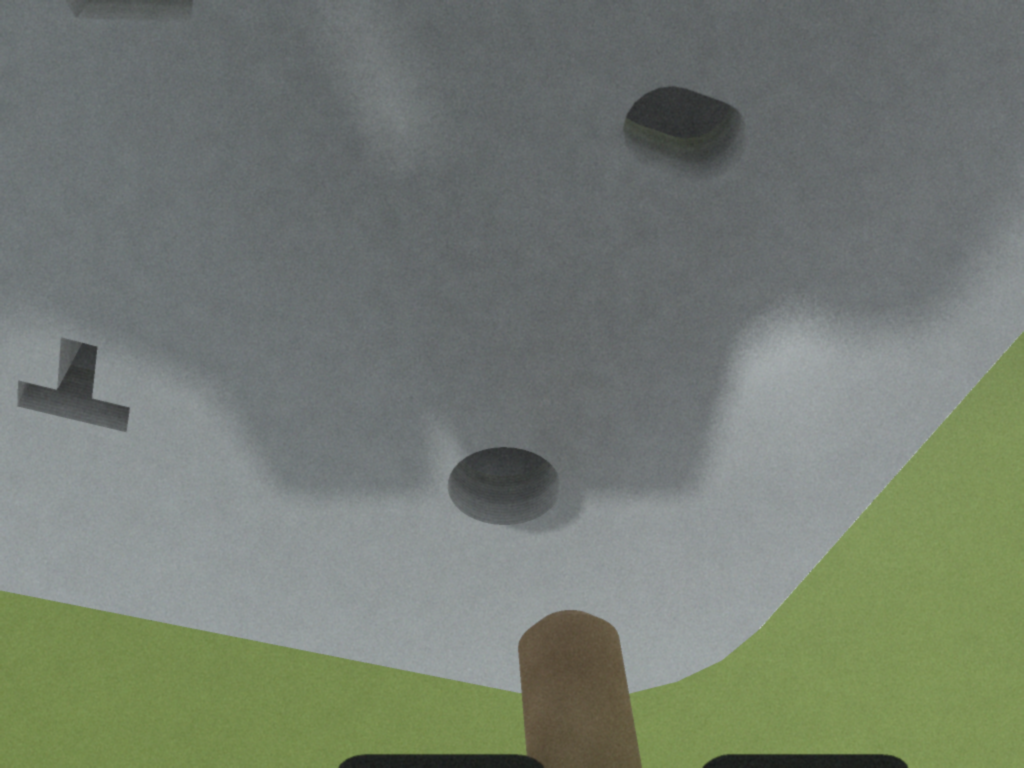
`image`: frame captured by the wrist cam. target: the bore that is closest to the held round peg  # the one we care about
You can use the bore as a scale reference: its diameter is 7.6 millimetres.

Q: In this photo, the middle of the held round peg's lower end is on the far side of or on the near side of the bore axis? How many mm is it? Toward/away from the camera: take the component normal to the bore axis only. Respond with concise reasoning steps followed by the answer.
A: Leading end at (566, 629), bore at (504, 487)
Gap along the axis ≈ 6.9 mm
Pushed straight in, it lands at (562, 547)
Its miss has a component of 60.7 px to the far side
Scale that way ≈ 9.71 px/mm
Offset = 60.7 / 9.71 = 6.3 mm
So: Far side, 6.3 mm
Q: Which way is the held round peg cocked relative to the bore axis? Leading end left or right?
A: Left
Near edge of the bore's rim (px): (502, 447)
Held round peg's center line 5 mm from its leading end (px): (575, 697)
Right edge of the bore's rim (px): (560, 486)
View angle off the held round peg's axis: 55 degrees
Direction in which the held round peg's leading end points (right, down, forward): [-0.06, -0.65, 0.76]
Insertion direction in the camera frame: [0.00, -0.65, 0.76]
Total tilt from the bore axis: 4 degrees
